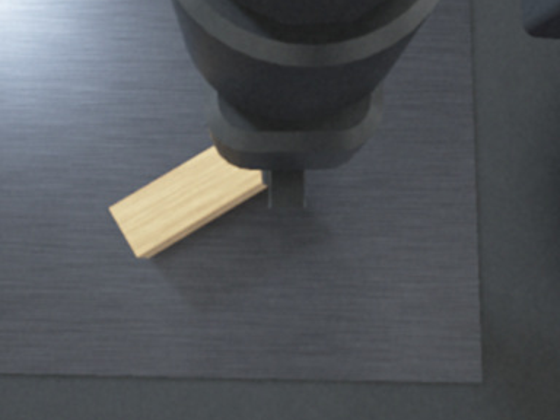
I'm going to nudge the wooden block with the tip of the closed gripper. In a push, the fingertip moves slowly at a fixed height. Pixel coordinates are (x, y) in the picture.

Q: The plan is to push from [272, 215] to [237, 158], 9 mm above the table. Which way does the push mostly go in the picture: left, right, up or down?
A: up

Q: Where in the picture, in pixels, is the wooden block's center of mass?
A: [195, 195]

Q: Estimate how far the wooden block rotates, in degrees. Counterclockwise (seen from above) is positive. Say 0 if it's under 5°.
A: 35
